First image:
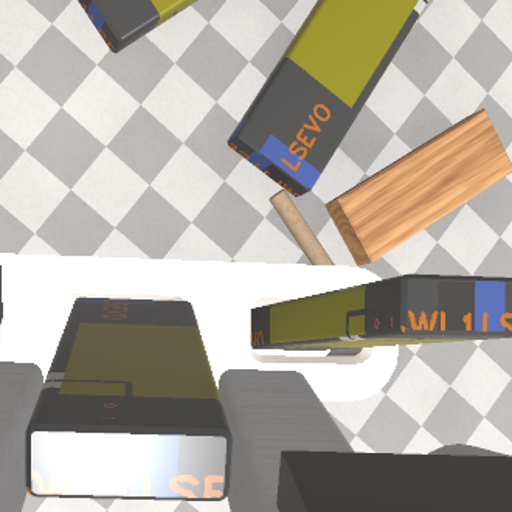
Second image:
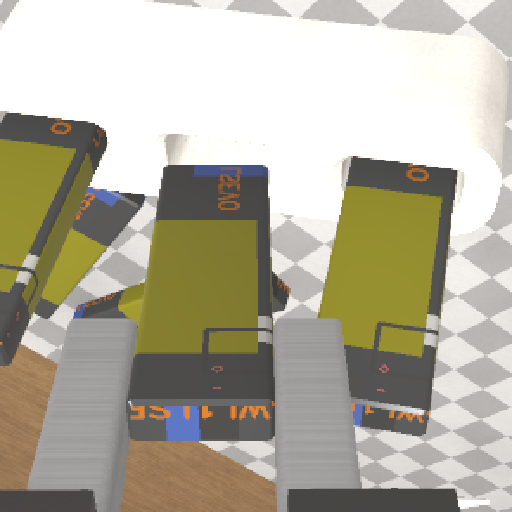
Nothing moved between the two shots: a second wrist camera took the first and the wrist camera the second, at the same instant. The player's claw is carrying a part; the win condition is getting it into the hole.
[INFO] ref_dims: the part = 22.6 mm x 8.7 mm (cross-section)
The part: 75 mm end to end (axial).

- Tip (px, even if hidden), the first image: (133, 320)
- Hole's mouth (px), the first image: (127, 323)
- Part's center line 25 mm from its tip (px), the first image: (132, 353)
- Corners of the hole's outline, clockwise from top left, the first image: (62, 291), (190, 295), (190, 354), (62, 353)
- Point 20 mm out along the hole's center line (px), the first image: (151, 317)
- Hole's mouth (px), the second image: (221, 165)
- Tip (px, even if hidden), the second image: (216, 181)
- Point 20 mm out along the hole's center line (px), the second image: (198, 232)
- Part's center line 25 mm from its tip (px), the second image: (212, 245)
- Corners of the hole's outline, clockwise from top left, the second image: (161, 137), (278, 152), (279, 192), (166, 176)
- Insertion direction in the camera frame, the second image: [0.20, -0.77, 0.60]
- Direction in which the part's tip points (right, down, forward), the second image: [-0.01, -0.59, 0.81]
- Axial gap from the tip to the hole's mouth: 4.8 mm
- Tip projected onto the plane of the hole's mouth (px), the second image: (221, 166)
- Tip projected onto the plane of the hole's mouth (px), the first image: (127, 322)

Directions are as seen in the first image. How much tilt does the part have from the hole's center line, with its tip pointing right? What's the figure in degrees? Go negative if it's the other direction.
12

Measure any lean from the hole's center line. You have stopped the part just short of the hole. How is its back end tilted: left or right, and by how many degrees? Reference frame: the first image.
Left, 12°

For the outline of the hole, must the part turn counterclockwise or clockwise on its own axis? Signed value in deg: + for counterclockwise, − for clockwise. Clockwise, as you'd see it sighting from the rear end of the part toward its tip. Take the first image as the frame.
0

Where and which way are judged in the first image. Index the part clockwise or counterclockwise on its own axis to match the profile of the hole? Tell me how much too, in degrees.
0 degrees

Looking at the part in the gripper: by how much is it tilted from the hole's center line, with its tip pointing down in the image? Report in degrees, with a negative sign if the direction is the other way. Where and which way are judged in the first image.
-16
